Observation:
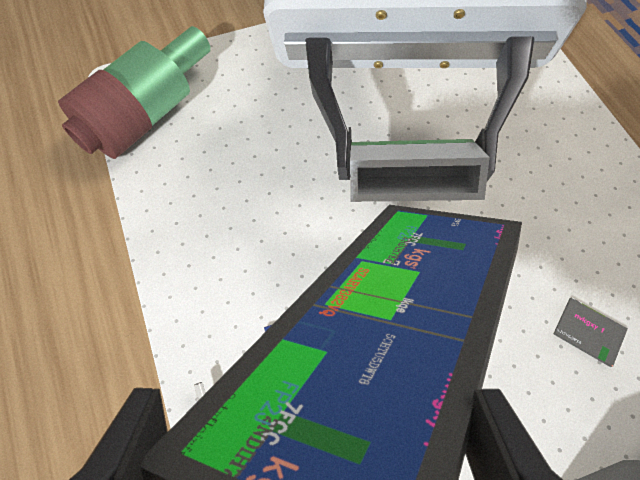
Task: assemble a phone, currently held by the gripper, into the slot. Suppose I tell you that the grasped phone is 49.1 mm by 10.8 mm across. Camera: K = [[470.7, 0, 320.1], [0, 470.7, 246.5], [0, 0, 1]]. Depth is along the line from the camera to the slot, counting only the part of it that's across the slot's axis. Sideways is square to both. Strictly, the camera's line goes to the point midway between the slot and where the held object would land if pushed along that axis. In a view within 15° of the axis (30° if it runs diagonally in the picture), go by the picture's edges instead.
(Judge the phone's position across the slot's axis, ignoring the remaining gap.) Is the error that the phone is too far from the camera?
Yes

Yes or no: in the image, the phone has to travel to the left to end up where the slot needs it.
Yes

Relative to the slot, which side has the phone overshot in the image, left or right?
Right

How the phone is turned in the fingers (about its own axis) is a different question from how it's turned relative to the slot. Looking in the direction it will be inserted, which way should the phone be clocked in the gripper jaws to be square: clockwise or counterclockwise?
Clockwise

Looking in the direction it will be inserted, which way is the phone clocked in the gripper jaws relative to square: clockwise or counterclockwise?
Counterclockwise

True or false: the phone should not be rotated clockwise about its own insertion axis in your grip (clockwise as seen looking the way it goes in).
False

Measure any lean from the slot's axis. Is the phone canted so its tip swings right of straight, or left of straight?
Right

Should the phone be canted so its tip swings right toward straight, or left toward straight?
Left

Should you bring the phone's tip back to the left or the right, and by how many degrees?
The left, 20°
